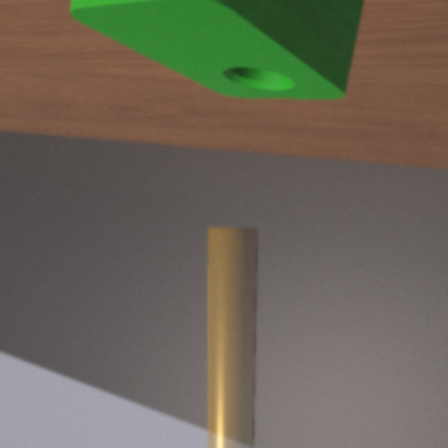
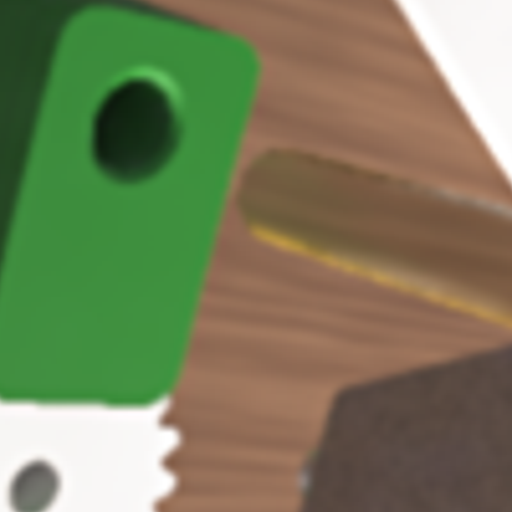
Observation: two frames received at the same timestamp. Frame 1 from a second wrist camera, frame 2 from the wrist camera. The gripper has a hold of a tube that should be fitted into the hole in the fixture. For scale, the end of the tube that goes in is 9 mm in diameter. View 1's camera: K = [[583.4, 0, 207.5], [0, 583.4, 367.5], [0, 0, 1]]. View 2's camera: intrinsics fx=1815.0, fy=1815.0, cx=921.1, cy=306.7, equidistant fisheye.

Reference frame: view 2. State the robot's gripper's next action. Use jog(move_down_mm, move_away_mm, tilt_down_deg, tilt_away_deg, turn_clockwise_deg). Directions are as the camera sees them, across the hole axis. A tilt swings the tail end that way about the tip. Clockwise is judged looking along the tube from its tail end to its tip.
jog(0.0, -0.1, 4, 9, 0)
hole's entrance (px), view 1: [258, 79]
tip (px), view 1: [232, 227]
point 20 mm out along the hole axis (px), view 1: [237, 200]
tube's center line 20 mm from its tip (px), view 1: [231, 337]
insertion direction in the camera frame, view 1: [0.17, -0.96, -0.22]
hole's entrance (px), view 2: [137, 127]
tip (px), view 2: [274, 192]
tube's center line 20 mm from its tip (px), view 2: [392, 229]
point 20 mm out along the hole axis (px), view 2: [245, 179]
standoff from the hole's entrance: 24.7 mm
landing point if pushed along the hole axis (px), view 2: [137, 127]
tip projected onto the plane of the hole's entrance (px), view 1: [258, 79]
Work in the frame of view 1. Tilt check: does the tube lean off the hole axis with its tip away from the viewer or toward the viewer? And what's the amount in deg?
1° toward
